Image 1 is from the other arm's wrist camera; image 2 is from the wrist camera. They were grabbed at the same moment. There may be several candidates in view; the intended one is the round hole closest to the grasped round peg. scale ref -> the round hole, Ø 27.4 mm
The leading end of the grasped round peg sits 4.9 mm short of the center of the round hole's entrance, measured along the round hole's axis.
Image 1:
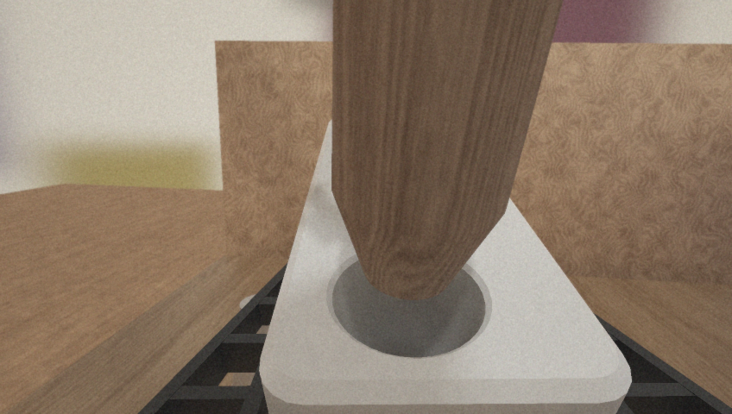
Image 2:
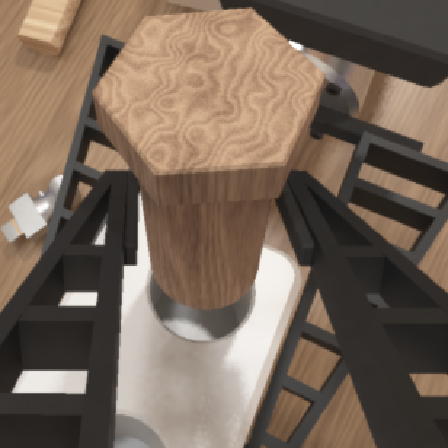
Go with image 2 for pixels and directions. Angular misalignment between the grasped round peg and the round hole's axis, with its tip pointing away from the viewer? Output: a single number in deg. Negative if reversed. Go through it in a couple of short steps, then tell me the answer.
Tip at [203, 280]
50 mm back along its center line: [205, 184]
If it were straight, that would be at [219, 189]
The difference has a component of 3.1 px away from the viewer
At about 4.45 px/mm, that's 3.1 / 4.45 = 0.7 mm
Its tail end leans asin(0.7 / 50) = 1° that way, so its tip points toward the viewer
=> -1

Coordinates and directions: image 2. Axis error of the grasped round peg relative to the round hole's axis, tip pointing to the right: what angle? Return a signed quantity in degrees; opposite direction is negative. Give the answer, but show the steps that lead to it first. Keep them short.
Tip at [203, 280]
50 mm back along its center line: [205, 184]
If it were straight, that would be at [219, 189]
The difference has a component of 14.9 px to the left
At about 5.09 px/mm, that's 14.9 / 5.09 = 2.9 mm
Its tail end leans asin(2.9 / 50) = 3° that way, so its tip points to the right
=> 3
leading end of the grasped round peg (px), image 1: [406, 269]
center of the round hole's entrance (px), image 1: [407, 290]
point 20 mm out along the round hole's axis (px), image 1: [413, 191]
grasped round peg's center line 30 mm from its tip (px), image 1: [430, 94]
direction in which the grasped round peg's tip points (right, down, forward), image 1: [-0.05, 0.87, 0.49]
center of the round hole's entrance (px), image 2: [200, 287]
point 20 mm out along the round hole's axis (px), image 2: [205, 258]
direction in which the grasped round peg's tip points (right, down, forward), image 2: [0.08, 0.61, 0.79]
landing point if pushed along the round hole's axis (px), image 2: [202, 287]
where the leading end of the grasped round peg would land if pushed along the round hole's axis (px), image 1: [405, 290]
